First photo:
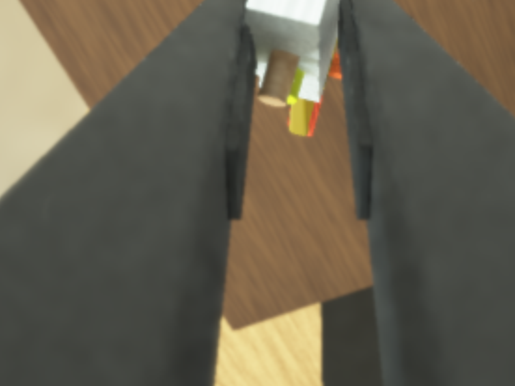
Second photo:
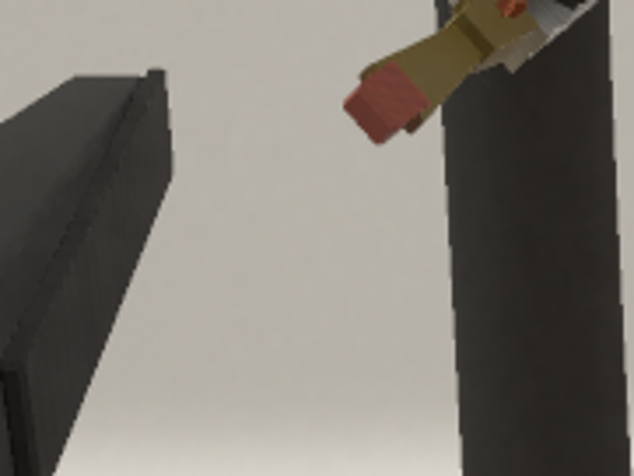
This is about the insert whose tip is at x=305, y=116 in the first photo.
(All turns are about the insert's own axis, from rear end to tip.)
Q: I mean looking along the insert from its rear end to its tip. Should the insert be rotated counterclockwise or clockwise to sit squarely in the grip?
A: counterclockwise

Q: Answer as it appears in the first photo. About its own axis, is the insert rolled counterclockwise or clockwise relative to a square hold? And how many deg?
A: clockwise, 15°

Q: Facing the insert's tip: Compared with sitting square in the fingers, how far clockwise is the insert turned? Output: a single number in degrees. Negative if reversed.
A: -15

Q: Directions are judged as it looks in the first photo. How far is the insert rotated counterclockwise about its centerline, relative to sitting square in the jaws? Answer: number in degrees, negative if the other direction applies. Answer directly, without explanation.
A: -15
